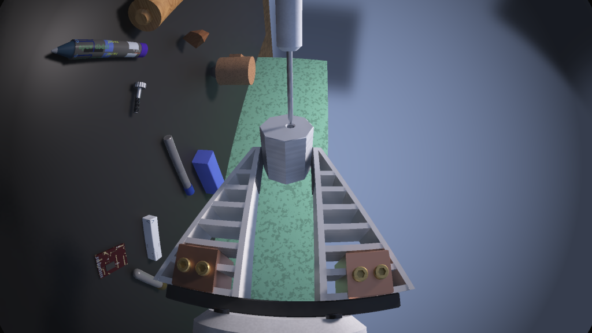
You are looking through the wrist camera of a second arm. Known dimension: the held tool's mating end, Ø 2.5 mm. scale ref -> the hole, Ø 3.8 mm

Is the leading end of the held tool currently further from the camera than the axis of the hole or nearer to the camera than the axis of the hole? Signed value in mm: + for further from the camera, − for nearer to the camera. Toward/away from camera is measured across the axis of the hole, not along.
1
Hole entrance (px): (290, 125)
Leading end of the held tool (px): (290, 124)
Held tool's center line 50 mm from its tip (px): (288, 18)
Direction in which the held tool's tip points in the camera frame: [0.00, 0.74, 0.67]
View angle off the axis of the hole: 60°

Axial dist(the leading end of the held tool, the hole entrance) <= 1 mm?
Yes
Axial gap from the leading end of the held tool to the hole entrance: 0 mm
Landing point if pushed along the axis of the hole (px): (290, 125)
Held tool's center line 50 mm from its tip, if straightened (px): (290, 18)
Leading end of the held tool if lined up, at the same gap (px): (290, 125)
